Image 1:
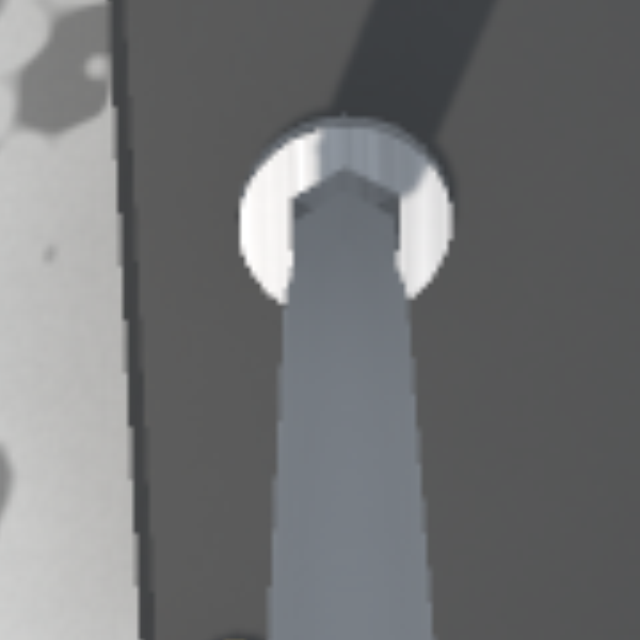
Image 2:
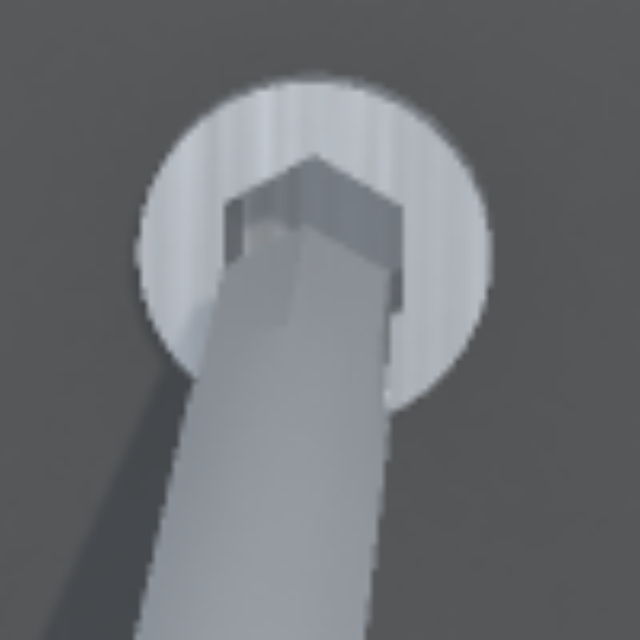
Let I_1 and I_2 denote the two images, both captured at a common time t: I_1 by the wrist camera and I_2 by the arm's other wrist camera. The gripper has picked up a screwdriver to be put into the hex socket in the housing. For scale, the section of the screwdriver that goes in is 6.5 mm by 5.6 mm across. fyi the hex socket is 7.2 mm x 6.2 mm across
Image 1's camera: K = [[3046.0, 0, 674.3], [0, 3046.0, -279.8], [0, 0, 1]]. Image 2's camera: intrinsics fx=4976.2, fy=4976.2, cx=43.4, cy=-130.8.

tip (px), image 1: [345, 245]
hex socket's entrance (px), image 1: [345, 224]
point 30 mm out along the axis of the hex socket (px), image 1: [355, 493]
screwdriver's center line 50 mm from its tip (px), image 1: [350, 623]
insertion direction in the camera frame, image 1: [-0.12, -0.27, 0.95]
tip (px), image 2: [306, 311]
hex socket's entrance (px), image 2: [313, 256]
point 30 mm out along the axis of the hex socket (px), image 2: [244, 471]
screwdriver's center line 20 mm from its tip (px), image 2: [266, 548]
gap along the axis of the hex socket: 4.6 mm
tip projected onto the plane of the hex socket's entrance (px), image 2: [315, 282]
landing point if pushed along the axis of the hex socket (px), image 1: [343, 210]

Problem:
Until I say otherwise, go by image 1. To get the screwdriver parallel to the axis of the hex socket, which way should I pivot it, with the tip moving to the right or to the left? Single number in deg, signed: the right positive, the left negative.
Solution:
0

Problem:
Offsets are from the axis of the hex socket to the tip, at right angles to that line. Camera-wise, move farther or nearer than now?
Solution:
Farther

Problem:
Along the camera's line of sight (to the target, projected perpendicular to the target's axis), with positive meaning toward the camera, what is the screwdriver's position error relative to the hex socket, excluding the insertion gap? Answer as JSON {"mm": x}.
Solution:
{"mm": 0.9}

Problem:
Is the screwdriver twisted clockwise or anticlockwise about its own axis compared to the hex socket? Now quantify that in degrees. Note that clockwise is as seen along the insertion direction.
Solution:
0°

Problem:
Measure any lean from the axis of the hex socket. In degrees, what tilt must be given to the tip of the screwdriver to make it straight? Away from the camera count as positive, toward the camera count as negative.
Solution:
-8°

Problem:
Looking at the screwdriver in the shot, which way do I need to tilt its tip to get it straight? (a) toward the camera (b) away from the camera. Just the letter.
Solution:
a

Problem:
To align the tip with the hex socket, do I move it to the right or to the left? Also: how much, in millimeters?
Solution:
right, 0.1 mm

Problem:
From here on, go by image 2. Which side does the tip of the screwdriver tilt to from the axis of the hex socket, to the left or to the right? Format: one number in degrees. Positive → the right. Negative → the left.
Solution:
0
